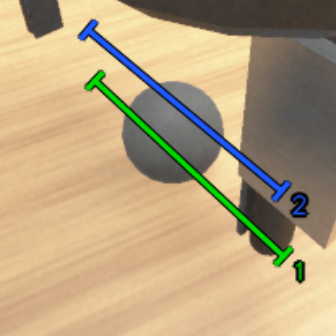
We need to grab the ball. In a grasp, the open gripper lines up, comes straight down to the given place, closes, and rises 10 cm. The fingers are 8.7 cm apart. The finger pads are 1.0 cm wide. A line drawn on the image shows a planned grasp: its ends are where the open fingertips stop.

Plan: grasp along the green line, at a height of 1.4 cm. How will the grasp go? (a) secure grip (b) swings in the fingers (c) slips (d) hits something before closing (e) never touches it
a
